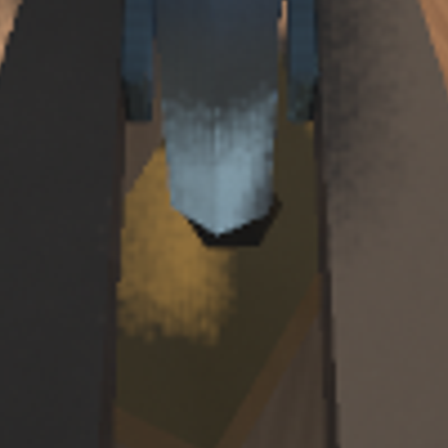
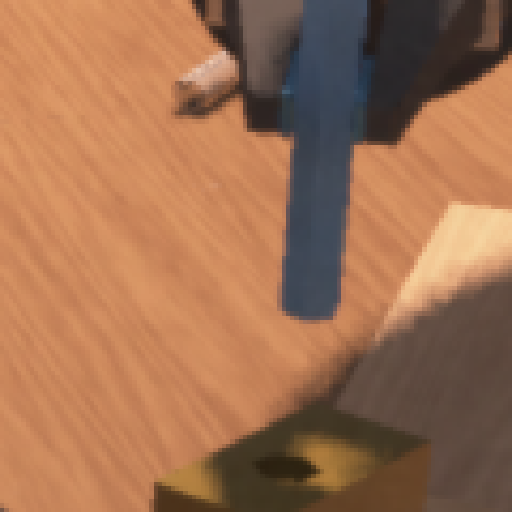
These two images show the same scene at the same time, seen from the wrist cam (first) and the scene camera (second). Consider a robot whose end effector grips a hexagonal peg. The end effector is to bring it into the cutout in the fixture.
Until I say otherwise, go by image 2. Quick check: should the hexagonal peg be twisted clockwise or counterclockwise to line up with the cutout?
clockwise
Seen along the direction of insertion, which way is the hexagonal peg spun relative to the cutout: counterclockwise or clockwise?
It's spun counterclockwise.
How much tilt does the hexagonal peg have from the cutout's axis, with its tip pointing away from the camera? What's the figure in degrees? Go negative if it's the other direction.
7.8
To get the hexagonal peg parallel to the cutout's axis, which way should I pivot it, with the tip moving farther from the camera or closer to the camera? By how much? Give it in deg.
7.8° closer
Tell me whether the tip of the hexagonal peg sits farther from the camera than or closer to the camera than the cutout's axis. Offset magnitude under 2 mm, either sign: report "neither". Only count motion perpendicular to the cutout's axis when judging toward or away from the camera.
farther
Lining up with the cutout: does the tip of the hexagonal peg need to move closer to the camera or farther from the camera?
closer
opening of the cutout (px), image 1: (230, 206)
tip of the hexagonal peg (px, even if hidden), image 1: (222, 188)
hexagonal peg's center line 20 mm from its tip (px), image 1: (221, 93)
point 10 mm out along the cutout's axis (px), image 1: (231, 182)
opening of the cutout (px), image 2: (286, 467)
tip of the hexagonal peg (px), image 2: (309, 310)
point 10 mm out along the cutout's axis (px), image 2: (291, 413)
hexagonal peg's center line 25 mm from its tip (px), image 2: (320, 177)
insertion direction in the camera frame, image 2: [0.00, 0.94, 0.35]
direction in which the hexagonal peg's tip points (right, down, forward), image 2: [0.05, 0.88, 0.47]
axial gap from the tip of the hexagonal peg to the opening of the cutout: 26.6 mm
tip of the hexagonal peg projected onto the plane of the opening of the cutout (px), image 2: (295, 454)
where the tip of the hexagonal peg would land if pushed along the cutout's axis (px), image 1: (222, 253)
